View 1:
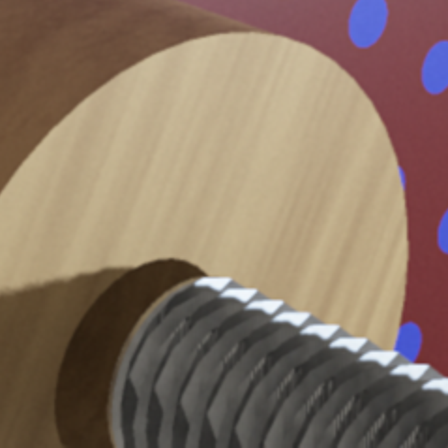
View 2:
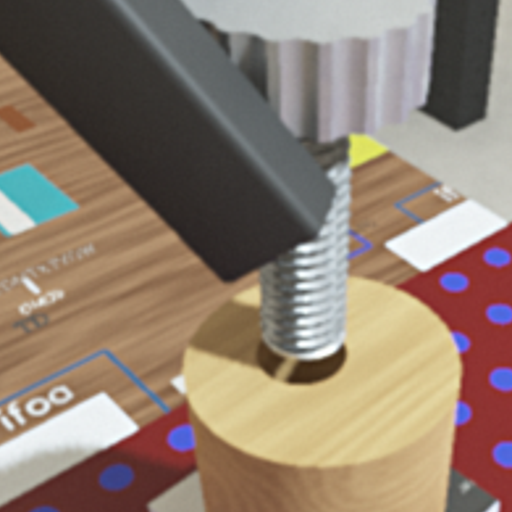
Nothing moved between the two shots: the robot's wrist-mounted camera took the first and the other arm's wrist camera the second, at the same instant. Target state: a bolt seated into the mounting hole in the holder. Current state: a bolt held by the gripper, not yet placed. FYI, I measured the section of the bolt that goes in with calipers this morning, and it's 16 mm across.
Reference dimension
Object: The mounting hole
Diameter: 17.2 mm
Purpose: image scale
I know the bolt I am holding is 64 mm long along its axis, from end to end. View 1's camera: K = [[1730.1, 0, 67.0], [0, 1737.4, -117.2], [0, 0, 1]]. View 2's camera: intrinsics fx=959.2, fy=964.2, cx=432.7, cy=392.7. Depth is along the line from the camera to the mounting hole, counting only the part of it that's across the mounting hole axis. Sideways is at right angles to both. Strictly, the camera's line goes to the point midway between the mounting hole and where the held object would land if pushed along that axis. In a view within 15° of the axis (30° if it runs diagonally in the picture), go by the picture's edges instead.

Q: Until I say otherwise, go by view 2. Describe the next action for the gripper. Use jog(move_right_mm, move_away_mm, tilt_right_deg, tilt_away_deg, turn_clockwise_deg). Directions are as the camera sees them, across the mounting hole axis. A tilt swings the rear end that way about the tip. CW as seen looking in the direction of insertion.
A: jog(-0.5, -0.9, -1, -2, 0)
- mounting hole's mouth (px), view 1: (143, 368)
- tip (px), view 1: (183, 377)
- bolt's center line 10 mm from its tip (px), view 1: (283, 429)
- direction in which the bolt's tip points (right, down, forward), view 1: [-0.64, -0.14, 0.76]
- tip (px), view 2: (303, 333)
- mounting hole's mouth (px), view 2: (301, 353)
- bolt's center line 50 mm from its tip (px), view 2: (301, 76)
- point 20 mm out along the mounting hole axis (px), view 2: (298, 268)
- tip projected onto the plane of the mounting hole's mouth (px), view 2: (304, 350)
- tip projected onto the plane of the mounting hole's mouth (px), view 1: (145, 355)
